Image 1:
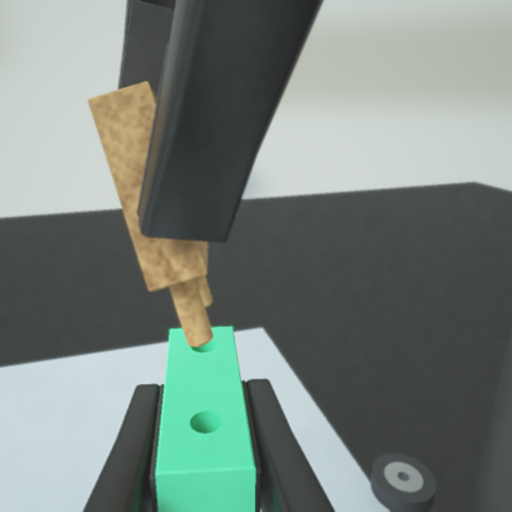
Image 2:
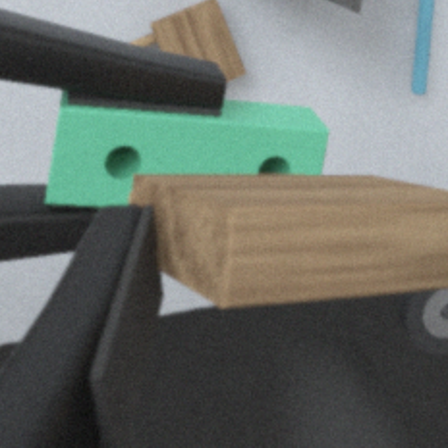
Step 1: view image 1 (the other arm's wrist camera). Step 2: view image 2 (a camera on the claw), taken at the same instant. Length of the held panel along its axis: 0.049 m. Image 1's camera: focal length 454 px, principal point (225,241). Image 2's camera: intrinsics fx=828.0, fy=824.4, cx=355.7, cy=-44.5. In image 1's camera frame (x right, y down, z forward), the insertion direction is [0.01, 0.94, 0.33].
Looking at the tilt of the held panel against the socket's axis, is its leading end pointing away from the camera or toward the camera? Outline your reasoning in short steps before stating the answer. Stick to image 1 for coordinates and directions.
If it were straight, the held panel would be seen about 61° from end-on
It's seen about 75° from end-on
Its back end leans 75 - 61 = 14° away from the camera, so its leading end points toward the camera
Answer: Toward
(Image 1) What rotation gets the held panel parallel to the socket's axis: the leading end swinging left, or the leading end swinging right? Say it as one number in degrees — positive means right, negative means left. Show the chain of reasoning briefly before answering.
Leading end at (202,321)
30 mm back along its center line: (163,196)
If it were straight, that would be at (199,194)
The difference has a component of 36.6 px left
At about 4.65 px/mm, that's 36.6 / 4.65 = 7.9 mm
Its back end leans asin(7.9 / 30) = 15° that way, so its leading end points right
Answer: -15
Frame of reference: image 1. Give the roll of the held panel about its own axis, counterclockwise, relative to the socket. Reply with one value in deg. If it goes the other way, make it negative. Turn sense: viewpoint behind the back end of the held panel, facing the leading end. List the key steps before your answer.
Across its leading end, its midline runs from (191,325) to (213,318)
Matched to the socket, that would run from (191,325) to (213,318)
So it's rolled about 0°
Answer: 0
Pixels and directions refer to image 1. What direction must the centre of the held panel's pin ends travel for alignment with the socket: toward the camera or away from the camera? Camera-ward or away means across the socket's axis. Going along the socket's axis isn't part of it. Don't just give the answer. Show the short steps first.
Image 1: leading end at (202,321), socket at (204,379)
Image 2: leading end at (223,197), socket at (200,167)
Let g be the gap along the axis, d the offset away from image 1's camera, and s the offset to the right in image 1
s ≈ 0.0 mm
In image 1 it looks 12.6 mm out along the axis: 0.81 g + 0.59 d = 12.6
In image 2 it looks 2.0 mm across the axis (right is positive): 0.89 d - 0.46 s = 2.0
Solving: g = 13.9 mm, d = 2.2 mm
Answer: Toward
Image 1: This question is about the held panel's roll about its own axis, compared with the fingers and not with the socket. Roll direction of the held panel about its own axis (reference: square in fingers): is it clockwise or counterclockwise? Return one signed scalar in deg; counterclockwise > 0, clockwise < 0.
-6
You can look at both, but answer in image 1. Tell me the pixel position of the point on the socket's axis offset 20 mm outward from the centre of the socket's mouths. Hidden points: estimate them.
(202,302)
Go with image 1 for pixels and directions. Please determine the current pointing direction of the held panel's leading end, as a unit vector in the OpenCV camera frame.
[0.28, 0.95, 0.11]
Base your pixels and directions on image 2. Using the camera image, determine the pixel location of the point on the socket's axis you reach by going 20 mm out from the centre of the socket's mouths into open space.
(216,211)
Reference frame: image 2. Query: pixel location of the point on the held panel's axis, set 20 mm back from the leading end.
(276,214)
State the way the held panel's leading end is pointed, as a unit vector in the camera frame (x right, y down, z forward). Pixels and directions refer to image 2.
[-0.54, 0.11, 0.83]
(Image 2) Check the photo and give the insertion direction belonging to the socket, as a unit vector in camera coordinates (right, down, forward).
[-0.30, -0.12, 0.94]
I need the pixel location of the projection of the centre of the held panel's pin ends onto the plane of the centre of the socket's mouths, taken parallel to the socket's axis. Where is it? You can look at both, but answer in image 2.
(212,168)
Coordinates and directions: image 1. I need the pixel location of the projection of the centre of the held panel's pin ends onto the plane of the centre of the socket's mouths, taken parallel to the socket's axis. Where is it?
(204,373)
